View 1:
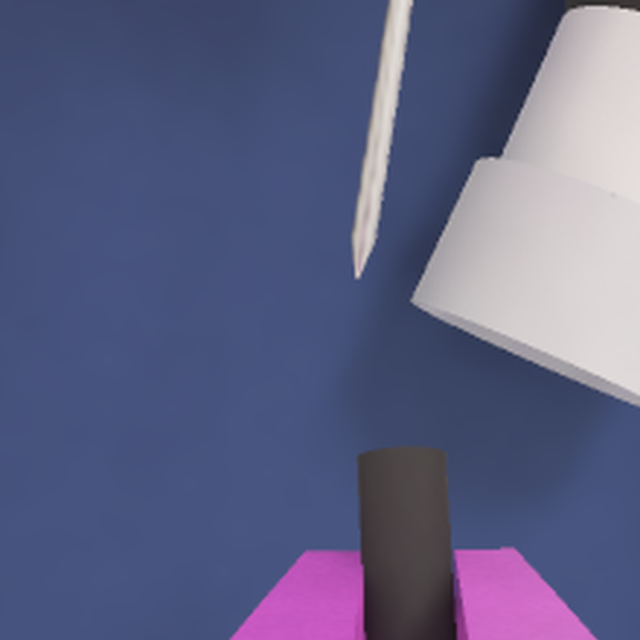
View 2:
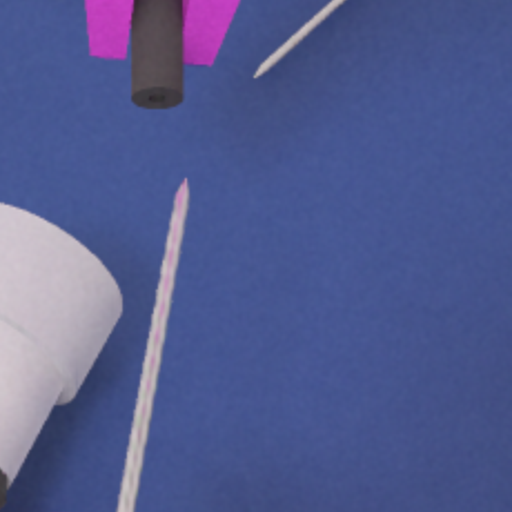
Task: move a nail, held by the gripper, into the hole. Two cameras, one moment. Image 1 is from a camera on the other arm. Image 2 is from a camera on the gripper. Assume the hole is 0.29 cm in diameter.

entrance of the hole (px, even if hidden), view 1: x=401, y=455
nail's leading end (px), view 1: x=356, y=277
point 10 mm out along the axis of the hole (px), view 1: x=396, y=352
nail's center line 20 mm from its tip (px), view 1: x=391, y=56
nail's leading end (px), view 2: x=186, y=178
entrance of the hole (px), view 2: x=157, y=98
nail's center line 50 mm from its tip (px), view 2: x=129, y=491
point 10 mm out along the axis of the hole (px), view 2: x=158, y=159
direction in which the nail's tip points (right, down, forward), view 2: [0.17, -0.90, 0.41]
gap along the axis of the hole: 15.3 mm
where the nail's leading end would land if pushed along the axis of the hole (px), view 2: x=184, y=80
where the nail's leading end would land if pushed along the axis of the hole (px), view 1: x=364, y=442
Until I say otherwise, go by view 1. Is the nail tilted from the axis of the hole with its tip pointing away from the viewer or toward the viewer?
away
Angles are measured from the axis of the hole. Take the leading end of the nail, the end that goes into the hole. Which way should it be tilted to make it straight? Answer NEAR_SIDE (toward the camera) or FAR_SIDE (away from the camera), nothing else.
NEAR_SIDE
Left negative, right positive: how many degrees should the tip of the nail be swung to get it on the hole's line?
12°
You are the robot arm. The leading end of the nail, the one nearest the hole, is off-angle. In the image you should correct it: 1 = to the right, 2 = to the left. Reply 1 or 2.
1
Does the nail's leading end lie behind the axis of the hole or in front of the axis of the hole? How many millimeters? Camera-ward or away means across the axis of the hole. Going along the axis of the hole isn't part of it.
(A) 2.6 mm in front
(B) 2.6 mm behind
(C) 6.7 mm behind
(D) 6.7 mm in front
D
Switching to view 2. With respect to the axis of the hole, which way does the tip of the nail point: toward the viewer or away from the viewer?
away
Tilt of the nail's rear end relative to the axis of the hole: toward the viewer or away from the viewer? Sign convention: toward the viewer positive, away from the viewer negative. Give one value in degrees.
19
